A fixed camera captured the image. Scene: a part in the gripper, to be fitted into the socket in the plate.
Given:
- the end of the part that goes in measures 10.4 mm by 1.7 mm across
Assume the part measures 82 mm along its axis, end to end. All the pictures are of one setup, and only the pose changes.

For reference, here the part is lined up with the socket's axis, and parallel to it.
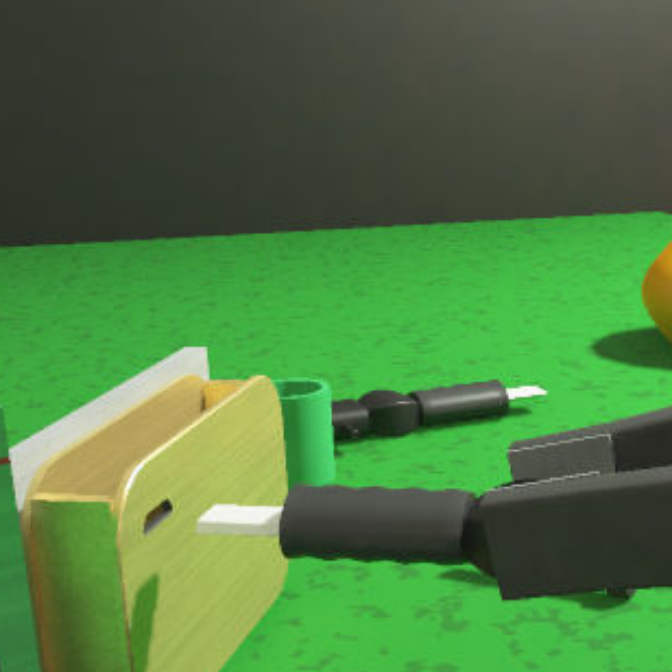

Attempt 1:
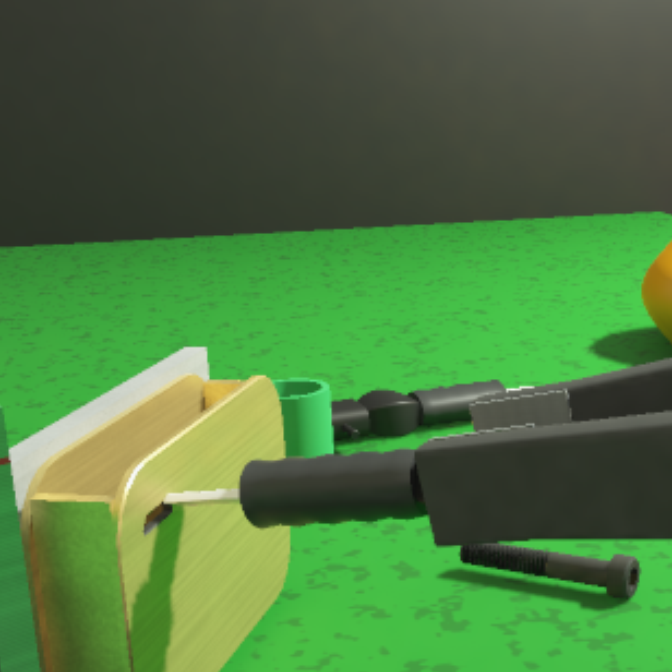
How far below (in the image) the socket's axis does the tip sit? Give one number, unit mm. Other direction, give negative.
-2.7

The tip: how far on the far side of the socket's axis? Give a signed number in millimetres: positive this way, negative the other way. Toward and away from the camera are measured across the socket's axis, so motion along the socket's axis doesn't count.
6.6
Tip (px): [177, 499]
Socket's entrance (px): [157, 515]
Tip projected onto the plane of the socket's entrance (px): [174, 499]

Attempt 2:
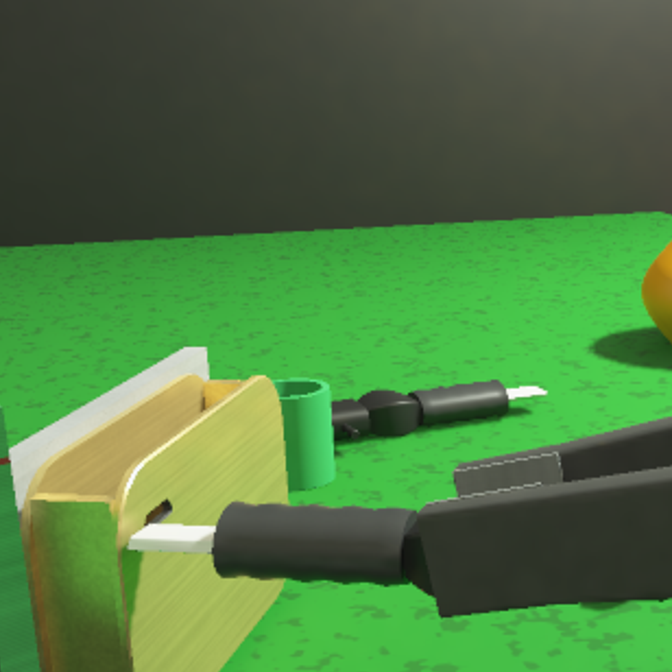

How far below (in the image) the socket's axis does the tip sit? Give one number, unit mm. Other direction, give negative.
3.4

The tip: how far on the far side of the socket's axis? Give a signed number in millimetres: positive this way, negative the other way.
-9.2
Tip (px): [140, 535]
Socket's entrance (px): [157, 515]
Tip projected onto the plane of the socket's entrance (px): [132, 535]

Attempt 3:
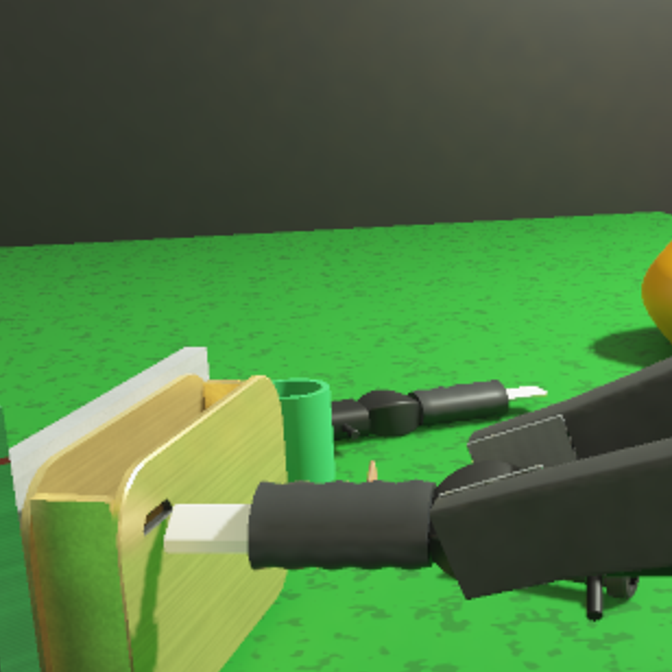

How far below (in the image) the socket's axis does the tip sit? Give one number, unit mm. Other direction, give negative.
1.6

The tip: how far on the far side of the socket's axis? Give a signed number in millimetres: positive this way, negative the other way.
0.6
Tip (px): [170, 525]
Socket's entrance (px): [157, 515]
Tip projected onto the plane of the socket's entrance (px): [158, 525]

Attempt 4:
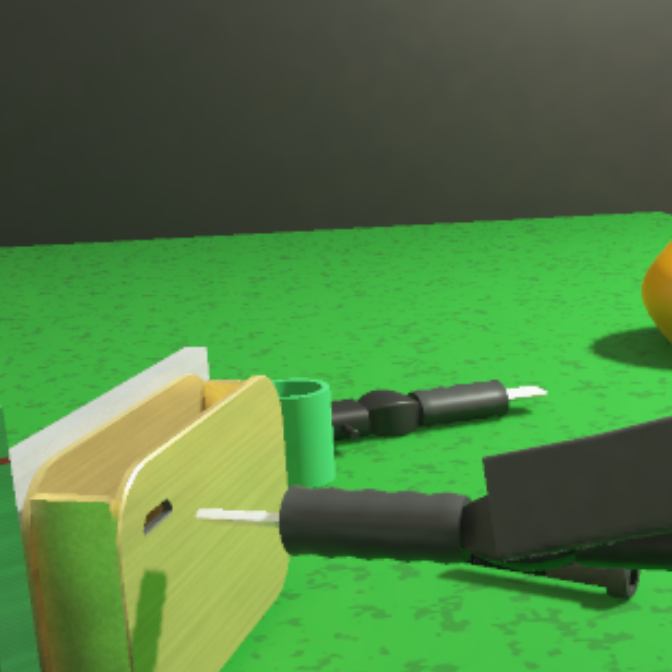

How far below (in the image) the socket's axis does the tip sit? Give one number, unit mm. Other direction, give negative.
-0.2

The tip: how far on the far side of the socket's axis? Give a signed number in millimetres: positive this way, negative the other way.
2.6
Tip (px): [206, 516]
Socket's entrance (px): [157, 515]
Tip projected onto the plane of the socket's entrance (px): [164, 514]

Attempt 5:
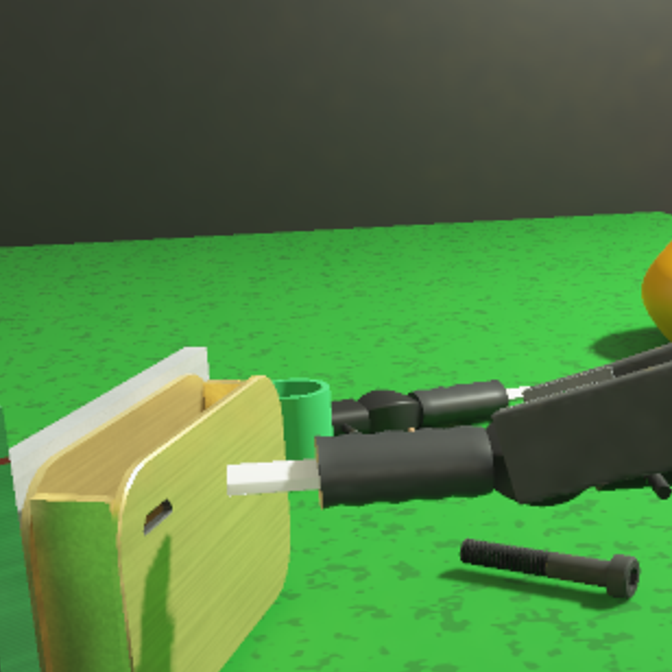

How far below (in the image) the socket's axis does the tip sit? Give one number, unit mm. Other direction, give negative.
-6.5

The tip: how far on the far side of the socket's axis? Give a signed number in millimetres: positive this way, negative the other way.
4.1
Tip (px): [226, 478]
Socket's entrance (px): [157, 515]
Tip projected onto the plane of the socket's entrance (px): [169, 476]

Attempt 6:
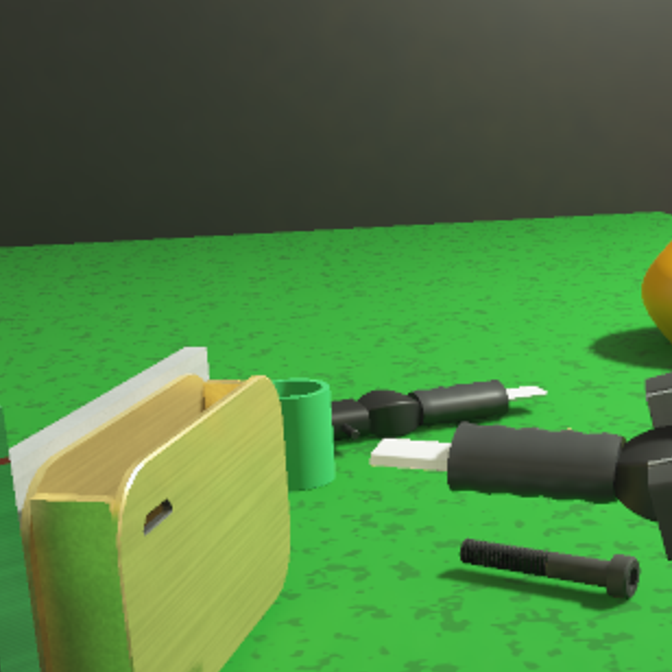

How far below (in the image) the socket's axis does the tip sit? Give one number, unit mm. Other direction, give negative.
-12.5

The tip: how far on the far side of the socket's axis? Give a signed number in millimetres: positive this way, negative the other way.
26.8
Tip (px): [377, 450]
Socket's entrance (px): [157, 515]
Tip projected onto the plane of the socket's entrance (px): [219, 445]
